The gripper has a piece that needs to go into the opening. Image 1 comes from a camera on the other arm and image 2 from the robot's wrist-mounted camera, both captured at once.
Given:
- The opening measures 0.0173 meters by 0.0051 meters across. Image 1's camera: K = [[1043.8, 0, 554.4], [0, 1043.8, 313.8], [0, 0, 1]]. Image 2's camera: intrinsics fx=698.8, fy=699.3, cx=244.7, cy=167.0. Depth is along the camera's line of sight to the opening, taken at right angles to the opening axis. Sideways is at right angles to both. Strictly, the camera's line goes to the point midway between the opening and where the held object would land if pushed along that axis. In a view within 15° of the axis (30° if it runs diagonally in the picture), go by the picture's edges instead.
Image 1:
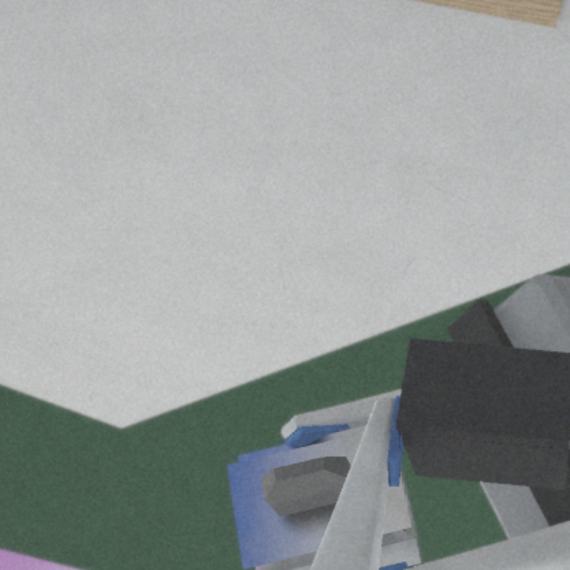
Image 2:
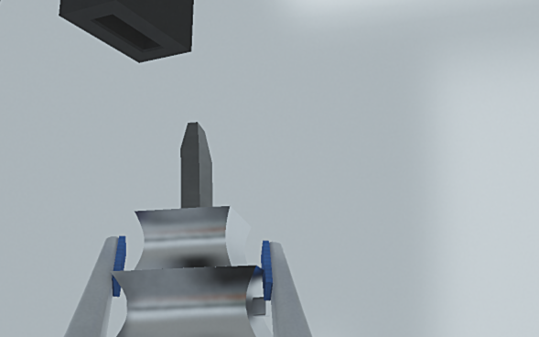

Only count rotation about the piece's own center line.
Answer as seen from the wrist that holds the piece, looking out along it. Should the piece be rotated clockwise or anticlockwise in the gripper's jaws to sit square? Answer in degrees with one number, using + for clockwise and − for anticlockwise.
+13
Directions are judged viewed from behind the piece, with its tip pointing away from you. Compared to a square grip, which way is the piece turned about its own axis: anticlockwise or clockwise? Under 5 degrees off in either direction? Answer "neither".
Anticlockwise
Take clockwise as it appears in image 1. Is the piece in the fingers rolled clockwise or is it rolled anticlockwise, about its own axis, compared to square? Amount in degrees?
13 degrees clockwise
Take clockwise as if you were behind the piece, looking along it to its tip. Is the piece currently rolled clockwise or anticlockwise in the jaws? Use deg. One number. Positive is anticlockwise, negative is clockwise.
+13
